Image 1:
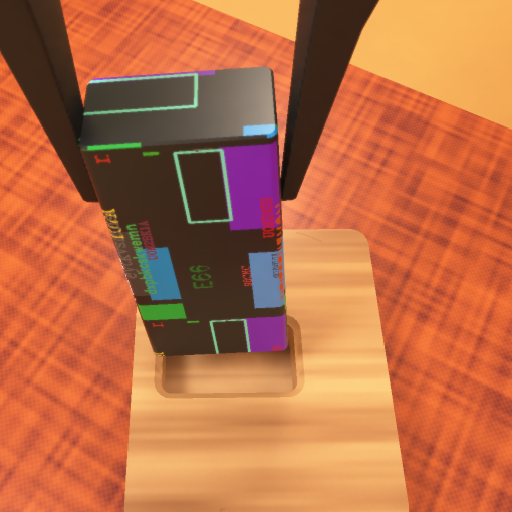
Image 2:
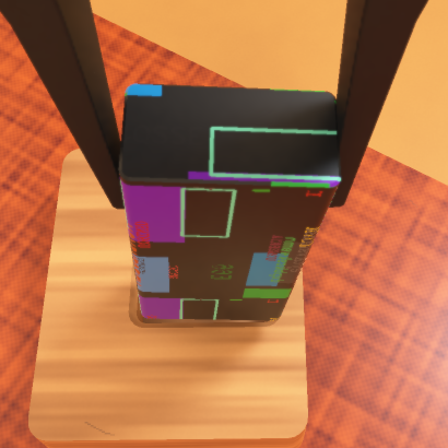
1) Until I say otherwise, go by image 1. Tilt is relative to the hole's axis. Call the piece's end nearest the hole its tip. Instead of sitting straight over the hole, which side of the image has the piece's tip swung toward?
Right
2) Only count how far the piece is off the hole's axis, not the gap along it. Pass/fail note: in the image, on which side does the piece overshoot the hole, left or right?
Left
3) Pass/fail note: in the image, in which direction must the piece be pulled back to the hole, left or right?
Right
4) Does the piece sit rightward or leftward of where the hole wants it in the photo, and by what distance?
Leftward, 2.7 mm
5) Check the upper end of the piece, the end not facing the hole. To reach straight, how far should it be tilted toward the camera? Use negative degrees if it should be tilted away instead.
4°
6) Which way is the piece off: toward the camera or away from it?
Away from the camera, 4.5 mm.
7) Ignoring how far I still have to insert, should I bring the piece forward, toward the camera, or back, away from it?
I should bring it forward.
